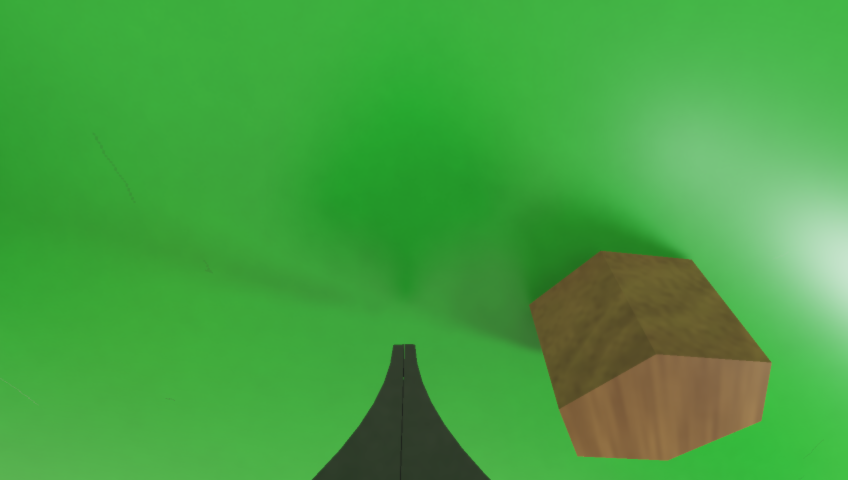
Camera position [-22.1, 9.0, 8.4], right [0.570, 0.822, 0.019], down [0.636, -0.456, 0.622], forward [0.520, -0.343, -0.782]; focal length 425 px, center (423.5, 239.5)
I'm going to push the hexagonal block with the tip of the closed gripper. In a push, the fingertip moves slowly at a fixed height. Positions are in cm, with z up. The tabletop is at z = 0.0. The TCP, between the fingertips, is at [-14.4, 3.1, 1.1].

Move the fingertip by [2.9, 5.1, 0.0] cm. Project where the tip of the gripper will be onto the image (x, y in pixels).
[620, 332]

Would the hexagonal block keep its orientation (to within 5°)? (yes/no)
no

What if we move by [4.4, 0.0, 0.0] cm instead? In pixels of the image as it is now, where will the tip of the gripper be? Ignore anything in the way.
[483, 416]

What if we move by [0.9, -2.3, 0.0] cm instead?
[359, 391]

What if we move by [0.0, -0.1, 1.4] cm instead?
[401, 395]

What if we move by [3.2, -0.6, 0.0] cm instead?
[449, 407]
